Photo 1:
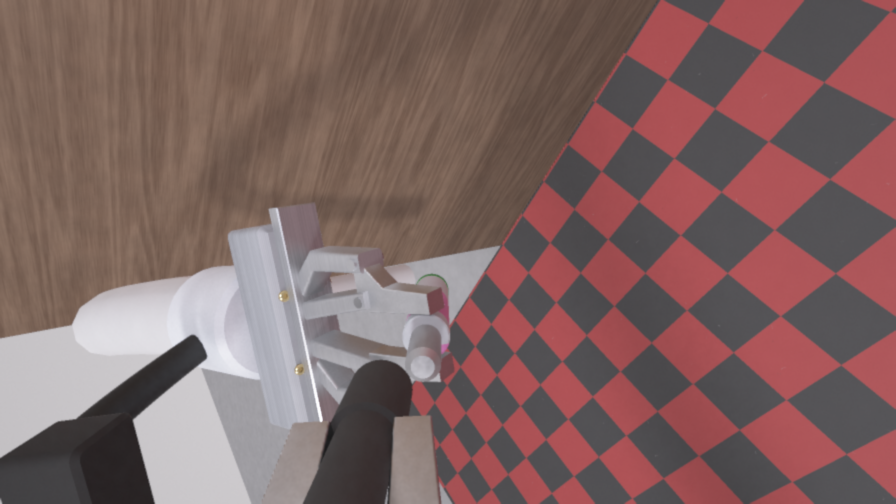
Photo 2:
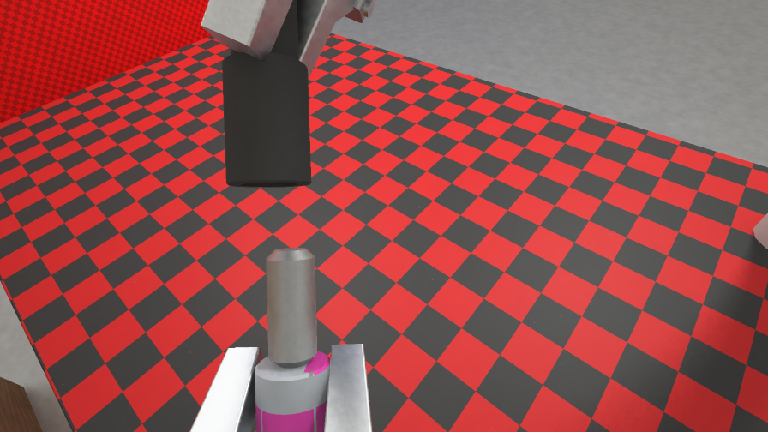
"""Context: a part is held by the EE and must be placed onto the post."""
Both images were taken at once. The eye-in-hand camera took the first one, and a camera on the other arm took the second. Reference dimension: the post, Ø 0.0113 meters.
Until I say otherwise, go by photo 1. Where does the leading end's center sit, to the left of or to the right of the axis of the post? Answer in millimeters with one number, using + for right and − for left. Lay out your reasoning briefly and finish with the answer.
Leading end at [381, 389], post at [422, 367]
Gap along the axis ≈ 14.6 mm
Pushed straight on, it lands at [388, 367]
Its miss has a component of 33.5 px left
Scale that way ≈ 3.29 px/mm
Offset = 33.5 / 3.29 = 10.2 mm
=> -10.2
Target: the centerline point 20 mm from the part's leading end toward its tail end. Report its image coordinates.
[369, 428]
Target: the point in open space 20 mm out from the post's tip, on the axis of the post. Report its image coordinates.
[418, 398]
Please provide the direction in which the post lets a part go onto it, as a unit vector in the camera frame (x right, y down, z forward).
[-0.01, -0.14, 0.99]
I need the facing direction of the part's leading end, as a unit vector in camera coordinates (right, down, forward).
[-0.01, -0.14, 0.99]
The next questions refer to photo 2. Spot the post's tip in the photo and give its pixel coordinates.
[290, 249]
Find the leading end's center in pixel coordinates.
[270, 184]
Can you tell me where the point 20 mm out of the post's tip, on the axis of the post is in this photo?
[288, 164]
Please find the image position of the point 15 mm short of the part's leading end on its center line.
[267, 112]
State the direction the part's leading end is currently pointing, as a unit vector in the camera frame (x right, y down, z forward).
[0.03, 1.00, 0.01]
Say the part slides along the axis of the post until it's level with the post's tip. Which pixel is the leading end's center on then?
[272, 254]
